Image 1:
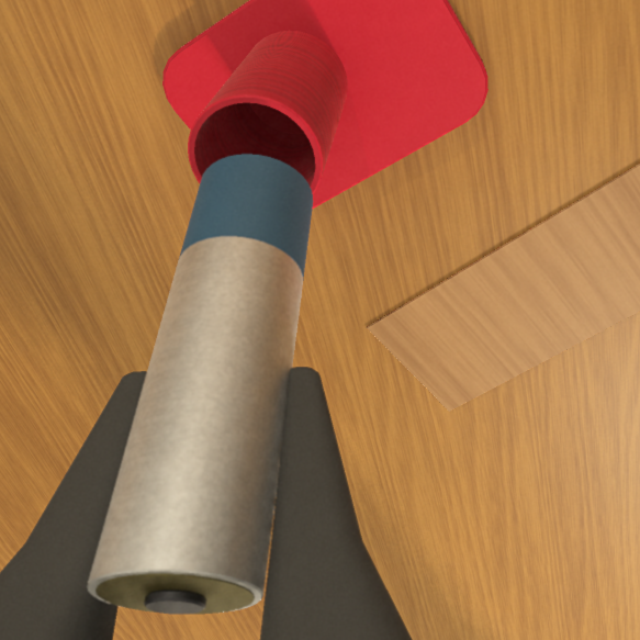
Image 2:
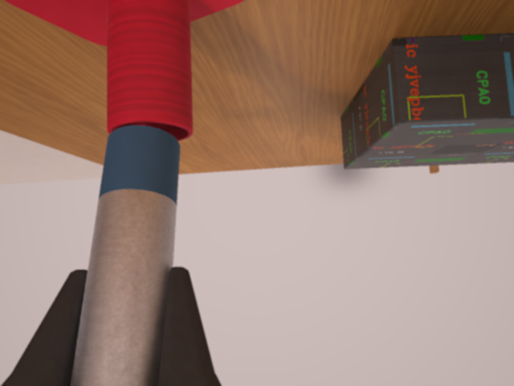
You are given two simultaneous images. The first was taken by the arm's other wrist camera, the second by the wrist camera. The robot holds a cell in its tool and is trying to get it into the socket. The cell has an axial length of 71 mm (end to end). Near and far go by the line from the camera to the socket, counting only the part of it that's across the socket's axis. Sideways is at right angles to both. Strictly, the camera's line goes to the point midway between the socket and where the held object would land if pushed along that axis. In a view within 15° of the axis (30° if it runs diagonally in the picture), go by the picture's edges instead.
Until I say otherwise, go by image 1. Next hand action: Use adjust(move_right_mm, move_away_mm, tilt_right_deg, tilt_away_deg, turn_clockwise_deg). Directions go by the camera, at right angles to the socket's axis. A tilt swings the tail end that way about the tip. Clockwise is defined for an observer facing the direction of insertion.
adjust(-3.2, -3.8, -10, -15, 0)

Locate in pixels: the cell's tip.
(257, 193)

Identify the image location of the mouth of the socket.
(255, 160)

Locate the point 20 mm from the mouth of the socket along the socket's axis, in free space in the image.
(229, 210)

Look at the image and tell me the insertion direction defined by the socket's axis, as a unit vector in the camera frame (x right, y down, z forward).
[0.00, -0.52, 0.85]

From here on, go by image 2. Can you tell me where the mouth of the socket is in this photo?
(151, 133)

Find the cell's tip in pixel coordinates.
(144, 144)

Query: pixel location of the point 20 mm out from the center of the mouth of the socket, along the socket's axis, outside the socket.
(151, 197)

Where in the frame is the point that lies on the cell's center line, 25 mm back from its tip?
(136, 223)

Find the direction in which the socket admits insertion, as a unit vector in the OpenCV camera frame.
[-0.04, -0.99, 0.12]

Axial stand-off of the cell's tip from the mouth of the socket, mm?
4.5 mm

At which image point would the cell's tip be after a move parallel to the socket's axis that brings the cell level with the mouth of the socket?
(144, 129)

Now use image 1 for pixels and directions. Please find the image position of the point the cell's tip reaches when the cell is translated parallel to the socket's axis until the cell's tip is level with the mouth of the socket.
(262, 183)

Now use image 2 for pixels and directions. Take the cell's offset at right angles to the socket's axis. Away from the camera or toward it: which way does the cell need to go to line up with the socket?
away

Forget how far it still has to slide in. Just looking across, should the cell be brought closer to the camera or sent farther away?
farther away

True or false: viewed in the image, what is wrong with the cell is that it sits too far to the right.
False

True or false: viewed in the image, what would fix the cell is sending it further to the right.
True
